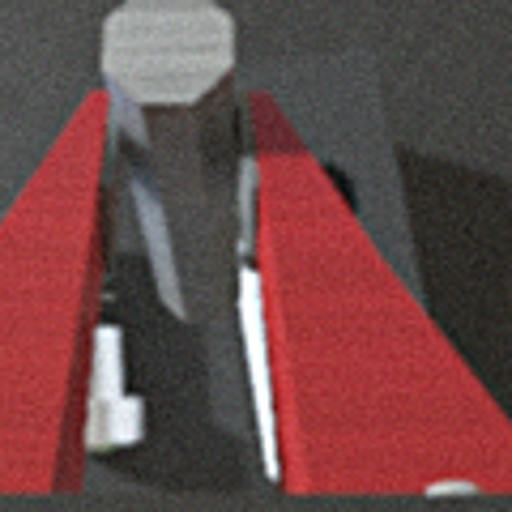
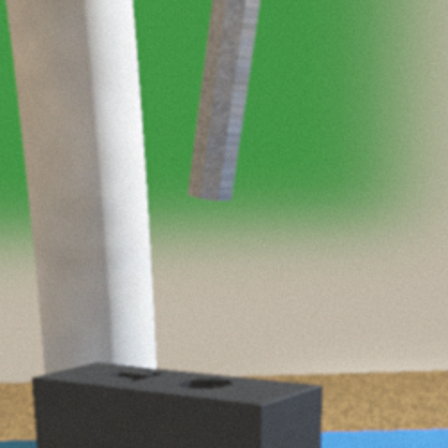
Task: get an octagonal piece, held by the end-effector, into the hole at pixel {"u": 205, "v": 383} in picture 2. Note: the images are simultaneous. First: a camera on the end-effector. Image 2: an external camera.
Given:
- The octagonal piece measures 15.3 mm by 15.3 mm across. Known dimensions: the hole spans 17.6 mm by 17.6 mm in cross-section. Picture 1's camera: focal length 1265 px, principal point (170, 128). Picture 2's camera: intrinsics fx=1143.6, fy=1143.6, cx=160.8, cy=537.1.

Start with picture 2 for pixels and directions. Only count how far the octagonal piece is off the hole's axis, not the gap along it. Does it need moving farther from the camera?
No.
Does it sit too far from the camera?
Yes.
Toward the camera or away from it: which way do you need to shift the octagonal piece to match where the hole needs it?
Toward
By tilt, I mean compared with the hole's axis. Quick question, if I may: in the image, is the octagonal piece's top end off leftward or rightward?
It is off 9° rightward.
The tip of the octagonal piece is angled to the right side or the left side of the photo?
It is angled to the left side.
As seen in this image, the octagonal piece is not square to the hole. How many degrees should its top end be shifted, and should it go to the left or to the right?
9 degrees, to the left
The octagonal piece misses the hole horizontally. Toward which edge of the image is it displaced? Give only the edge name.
right
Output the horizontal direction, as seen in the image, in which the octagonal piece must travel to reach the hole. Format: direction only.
left
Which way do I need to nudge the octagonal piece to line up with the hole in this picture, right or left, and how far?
Left, 3.1 mm
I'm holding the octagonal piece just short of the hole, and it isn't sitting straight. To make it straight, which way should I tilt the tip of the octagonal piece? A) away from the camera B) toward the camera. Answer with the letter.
B
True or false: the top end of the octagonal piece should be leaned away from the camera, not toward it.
True
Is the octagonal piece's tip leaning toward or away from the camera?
It's leaning away from the camera.
